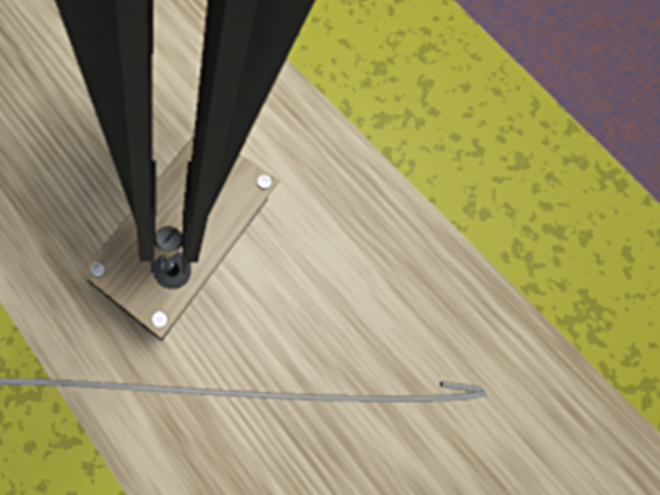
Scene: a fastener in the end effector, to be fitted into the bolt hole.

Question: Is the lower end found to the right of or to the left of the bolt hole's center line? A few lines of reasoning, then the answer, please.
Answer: Lower end at (166, 264), bolt hole at (172, 269)
Gap along the axis ≈ 12.3 mm
Pushed straight in, it lands at (166, 269)
Its miss has a component of 6.1 px left
Scale that way ≈ 2.34 px/mm
Offset = 6.1 / 2.34 = 2.6 mm
Answer: Left
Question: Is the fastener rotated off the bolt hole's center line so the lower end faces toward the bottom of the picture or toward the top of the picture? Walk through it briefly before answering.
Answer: Lower end at (166, 264)
30 mm back along its center line: (168, 238)
If it were straight, that would be at (168, 250)
The difference has a component of 12.1 px toward the top of the picture
At about 2.89 px/mm, that's 12.1 / 2.89 = 4.2 mm
Its rear end leans asin(4.2 / 30) = 8° that way, so its lower end points toward the bottom of the picture
Answer: Down
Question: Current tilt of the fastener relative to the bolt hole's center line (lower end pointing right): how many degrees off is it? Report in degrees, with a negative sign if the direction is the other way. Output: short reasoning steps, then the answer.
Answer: Lower end at (166, 264)
30 mm back along its center line: (168, 238)
If it were straight, that would be at (168, 250)
The difference has a component of 0.7 px right
At about 2.95 px/mm, that's 0.7 / 2.95 = 0.2 mm
Its rear end leans asin(0.2 / 30) = 0° that way
Answer: 0
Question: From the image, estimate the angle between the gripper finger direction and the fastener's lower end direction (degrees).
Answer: 10
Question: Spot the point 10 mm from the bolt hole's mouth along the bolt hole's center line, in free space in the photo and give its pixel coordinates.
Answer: (173, 266)
